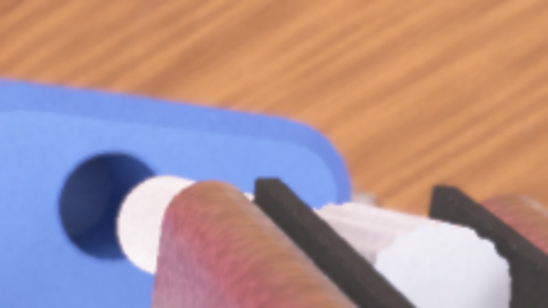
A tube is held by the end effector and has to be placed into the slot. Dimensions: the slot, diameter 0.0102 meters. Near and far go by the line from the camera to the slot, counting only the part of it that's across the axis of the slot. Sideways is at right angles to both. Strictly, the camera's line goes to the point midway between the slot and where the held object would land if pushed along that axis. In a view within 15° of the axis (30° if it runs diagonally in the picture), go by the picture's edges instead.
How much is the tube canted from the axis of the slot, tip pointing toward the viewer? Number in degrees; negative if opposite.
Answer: 4.8
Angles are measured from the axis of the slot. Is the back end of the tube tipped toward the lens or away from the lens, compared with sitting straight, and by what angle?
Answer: Away from the lens, 4.8°
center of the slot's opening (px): x=113, y=207
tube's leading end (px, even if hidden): x=161, y=224
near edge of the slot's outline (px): x=63, y=188
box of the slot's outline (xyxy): [59, 152, 167, 261]
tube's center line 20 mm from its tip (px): x=257, y=253
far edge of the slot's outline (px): x=163, y=226
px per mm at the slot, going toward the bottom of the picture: 10.7
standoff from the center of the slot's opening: 16.1 mm
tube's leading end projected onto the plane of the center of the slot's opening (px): x=113, y=206
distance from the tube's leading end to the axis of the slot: 0.1 mm
